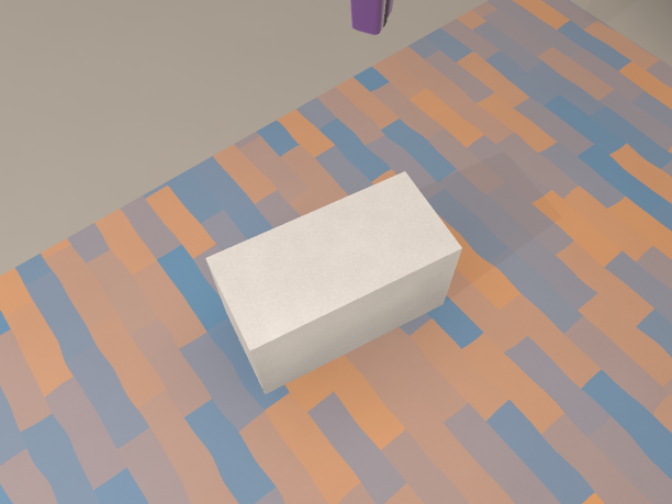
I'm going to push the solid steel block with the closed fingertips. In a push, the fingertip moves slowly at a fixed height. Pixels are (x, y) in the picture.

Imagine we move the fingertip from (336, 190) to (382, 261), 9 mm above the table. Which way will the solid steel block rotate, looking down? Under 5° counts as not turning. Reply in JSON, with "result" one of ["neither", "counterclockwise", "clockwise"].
{"result": "clockwise"}

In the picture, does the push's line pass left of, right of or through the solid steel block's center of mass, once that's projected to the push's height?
Right of it

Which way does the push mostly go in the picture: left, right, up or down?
down
